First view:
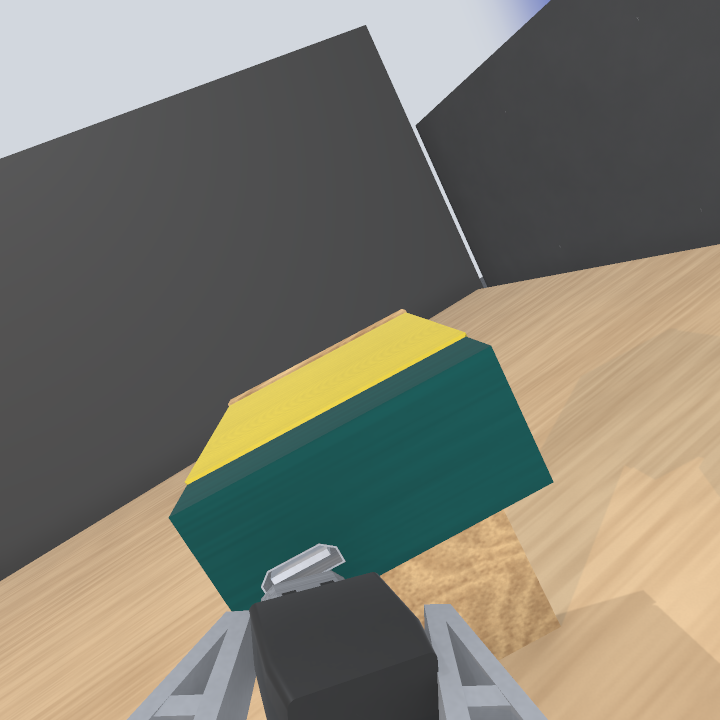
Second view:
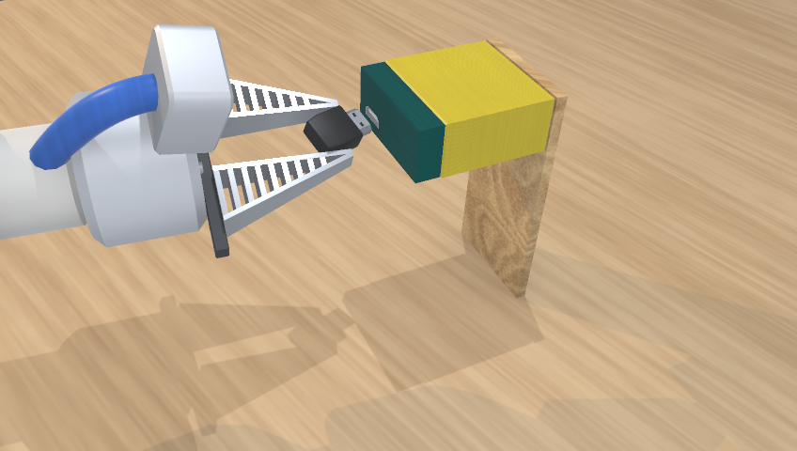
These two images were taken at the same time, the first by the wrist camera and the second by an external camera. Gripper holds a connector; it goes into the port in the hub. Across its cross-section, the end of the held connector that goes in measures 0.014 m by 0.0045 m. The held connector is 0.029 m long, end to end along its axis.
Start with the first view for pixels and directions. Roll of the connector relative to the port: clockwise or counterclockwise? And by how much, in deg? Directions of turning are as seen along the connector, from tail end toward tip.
Clockwise, 25°

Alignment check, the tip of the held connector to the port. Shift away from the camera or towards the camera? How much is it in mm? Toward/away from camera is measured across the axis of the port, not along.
Towards, 0.7 mm

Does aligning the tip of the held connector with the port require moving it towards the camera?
Yes

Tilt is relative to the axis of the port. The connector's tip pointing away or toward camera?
away

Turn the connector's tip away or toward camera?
toward

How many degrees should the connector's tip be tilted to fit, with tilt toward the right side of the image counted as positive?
14°

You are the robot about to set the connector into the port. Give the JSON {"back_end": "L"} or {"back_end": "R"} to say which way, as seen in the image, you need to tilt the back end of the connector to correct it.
{"back_end": "L"}
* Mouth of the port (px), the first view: (300, 569)
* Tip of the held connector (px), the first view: (303, 590)
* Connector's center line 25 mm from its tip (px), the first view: (356, 689)
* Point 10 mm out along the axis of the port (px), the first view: (300, 608)
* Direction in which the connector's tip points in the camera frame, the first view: [-0.35, -0.02, 0.94]
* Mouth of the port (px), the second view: (372, 115)
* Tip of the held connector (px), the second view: (363, 119)
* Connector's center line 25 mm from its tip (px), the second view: (322, 137)
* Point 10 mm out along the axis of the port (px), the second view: (353, 120)
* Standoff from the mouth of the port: 4.7 mm
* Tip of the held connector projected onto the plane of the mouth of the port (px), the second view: (372, 117)
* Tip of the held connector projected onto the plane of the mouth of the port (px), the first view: (303, 572)
